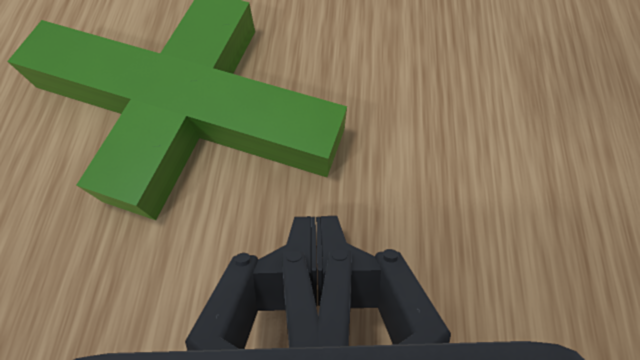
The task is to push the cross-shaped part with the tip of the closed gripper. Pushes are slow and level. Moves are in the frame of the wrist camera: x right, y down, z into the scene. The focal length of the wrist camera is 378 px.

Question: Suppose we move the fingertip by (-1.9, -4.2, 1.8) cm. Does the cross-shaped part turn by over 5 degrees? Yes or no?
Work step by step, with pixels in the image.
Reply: The push goes from (316, 233) to (271, 125).
In the image, it goes mostly up.
The center of mass is at (180, 96).
The push's line passes right of the center of mass.
Pushing up, right of the center of mass, turns it counterclockwise.
Answer: Yes

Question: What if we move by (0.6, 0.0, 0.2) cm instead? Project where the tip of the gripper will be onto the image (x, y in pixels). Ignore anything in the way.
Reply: (332, 232)

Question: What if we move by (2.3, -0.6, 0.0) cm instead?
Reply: (377, 215)

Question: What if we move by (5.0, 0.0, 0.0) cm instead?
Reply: (452, 232)
